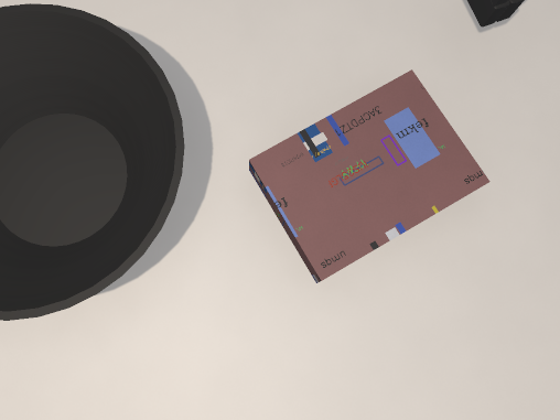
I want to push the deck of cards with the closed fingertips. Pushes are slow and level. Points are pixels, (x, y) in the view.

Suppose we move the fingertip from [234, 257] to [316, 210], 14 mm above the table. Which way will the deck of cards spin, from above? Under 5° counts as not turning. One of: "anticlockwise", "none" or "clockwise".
none
